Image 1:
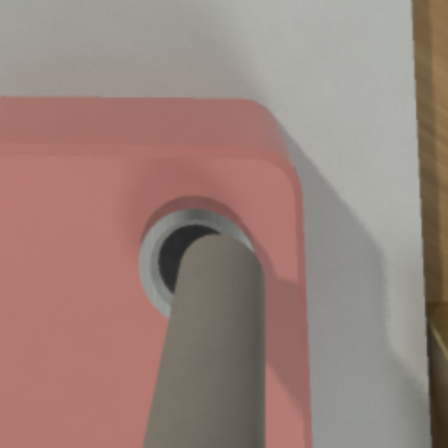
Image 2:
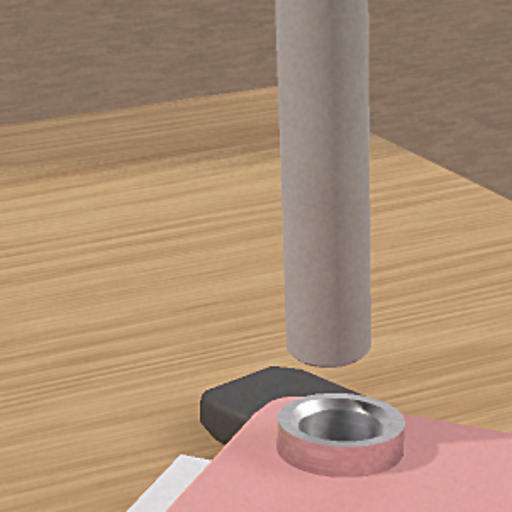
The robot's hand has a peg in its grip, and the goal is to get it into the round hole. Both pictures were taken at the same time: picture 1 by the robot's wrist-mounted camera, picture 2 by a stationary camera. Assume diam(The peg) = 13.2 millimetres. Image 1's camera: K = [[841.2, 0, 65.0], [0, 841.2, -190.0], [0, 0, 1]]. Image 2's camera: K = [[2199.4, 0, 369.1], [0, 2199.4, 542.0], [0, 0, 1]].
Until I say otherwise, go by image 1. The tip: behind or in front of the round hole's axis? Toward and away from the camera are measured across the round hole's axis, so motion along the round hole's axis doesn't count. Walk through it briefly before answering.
Image 1: tip at (222, 275), round hole at (197, 268)
Image 2: tip at (328, 350), round hole at (341, 419)
Let g be the gap along the axis, d the offset away from image 1's camera, and s the offset to the right in image 1
s ≈ 3.8 mm
In image 1 it looks 0.9 mm out along the axis: 0.44 g + 0.9 d - 0.02 s = 0.9
In image 2 it looks 10.6 mm out along the axis: 0.91 g - 0.1 d + 0.4 s = 10.6
Solving: g = 9.6 mm, d = -3.6 mm
So: in front
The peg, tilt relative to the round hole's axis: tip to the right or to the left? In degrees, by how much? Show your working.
Tip at (222, 275)
30 mm back along its center line: (210, 390)
If it were straight, that would be at (236, 401)
The difference has a component of 24.9 px to the left
At about 8.3 px/mm, that's 24.9 / 8.3 = 3.0 mm
Its rear end leans asin(3.0 / 30) = 6° that way, so its tip points to the right
So: right, 6°
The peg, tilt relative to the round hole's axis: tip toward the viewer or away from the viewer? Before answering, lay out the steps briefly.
If it were straight, the peg would be seen about 27° from end-on
It's seen about 25° from end-on
Its rear end leans 27 - 25 = 2° toward the viewer, so its tip points away from the viewer
So: away
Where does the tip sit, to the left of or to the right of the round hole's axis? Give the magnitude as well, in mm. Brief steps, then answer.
Tip at (222, 275), round hole at (197, 268)
Gap along the axis ≈ 9.5 mm
Pushed straight in, it lands at (218, 246)
Its miss has a component of 22.9 px to the right
Scale that way ≈ 6.0 px/mm
Offset = 22.9 / 6.0 = 3.8 mm
So: right, 3.8 mm
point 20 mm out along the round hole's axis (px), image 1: (201, 337)
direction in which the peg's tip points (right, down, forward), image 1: [0.23, 0.07, 0.97]
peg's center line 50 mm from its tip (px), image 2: (322, 40)
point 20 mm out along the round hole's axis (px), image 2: (347, 299)
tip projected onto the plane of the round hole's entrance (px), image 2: (326, 406)
